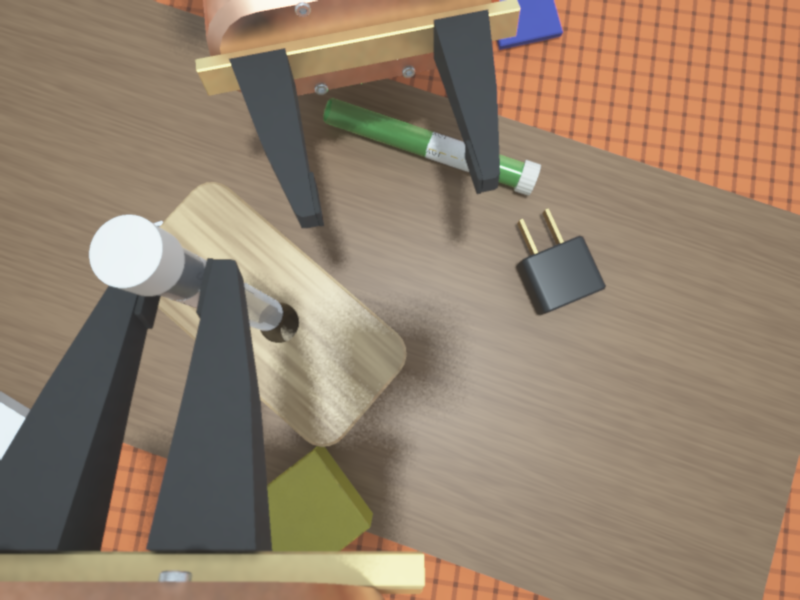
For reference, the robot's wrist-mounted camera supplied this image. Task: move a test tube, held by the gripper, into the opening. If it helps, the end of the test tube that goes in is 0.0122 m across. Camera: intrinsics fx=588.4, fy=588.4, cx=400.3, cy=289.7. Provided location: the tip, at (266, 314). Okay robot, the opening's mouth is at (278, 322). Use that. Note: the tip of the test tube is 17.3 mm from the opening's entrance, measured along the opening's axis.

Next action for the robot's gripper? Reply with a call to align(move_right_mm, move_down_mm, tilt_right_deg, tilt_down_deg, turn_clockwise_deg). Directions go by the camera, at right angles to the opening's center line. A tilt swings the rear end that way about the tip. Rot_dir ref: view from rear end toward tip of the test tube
align(1.0, 1.9, 3, 2, 0)
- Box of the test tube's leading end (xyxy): [251, 299, 281, 329]
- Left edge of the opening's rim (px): (258, 322)
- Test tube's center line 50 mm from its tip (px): (215, 291)
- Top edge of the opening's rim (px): (279, 302)
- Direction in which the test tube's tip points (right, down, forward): [0.06, 0.17, 0.98]
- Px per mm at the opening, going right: 2.6
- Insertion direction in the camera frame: [0.00, 0.12, 0.99]
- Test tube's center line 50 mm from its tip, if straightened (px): (225, 298)
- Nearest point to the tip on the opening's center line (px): (268, 319)
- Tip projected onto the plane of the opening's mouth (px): (276, 317)
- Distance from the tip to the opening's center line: 2.1 mm
